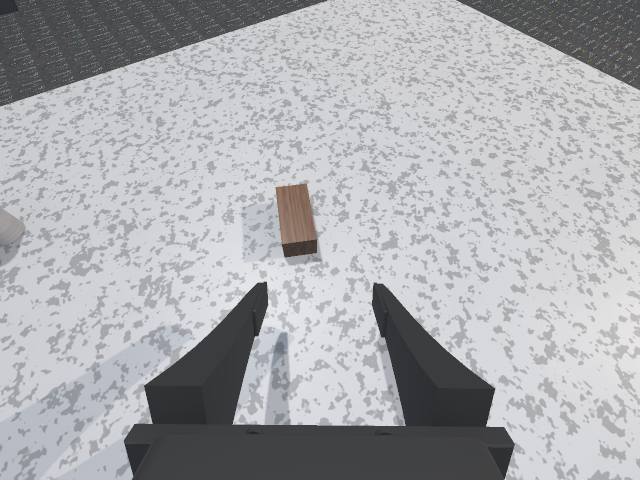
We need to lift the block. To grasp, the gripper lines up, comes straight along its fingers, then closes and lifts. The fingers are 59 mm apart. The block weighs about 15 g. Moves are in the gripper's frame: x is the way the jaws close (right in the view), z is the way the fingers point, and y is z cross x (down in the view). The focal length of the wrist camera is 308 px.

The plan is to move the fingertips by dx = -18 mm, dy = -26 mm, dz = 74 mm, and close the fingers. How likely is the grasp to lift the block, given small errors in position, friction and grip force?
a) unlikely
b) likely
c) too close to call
b

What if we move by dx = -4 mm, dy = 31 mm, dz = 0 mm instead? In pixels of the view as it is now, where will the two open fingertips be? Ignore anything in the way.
(264, 339) and (362, 339)

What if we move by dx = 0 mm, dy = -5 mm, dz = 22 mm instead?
(273, 268) and (367, 269)

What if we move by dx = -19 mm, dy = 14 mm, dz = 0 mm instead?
(236, 314) and (338, 314)

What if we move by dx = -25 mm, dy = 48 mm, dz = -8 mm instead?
(228, 371) and (327, 372)
